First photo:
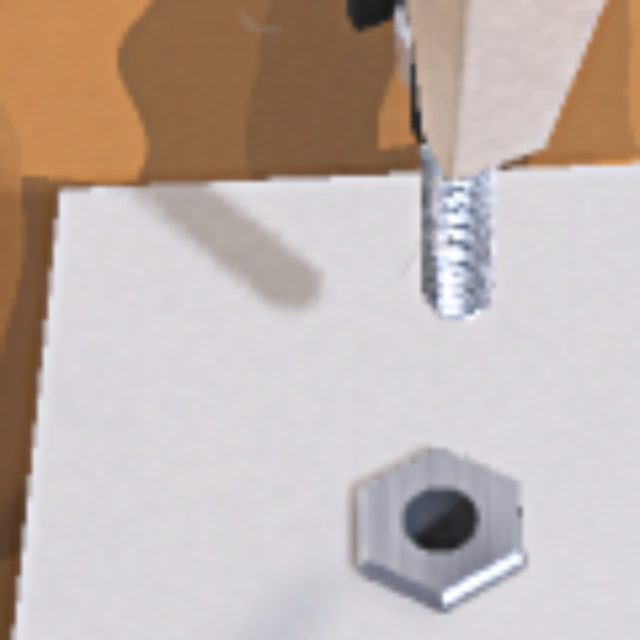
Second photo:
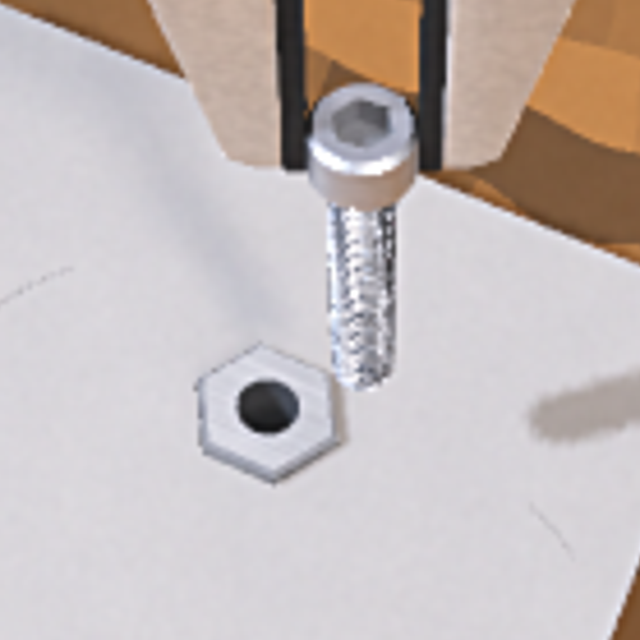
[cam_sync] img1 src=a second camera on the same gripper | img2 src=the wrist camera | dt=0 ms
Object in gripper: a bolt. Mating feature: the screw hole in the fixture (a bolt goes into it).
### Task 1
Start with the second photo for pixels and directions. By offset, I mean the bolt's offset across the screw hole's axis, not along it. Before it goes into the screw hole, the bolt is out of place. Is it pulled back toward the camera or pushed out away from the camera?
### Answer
Pulled back

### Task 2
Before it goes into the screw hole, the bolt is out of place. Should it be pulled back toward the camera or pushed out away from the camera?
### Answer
Pushed out

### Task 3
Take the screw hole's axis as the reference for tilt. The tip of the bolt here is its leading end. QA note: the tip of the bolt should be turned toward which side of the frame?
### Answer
Left

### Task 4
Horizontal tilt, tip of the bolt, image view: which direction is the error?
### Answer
Right

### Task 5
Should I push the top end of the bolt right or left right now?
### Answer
Right

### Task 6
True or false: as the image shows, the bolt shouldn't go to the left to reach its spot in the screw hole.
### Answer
False

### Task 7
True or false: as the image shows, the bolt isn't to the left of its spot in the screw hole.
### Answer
True
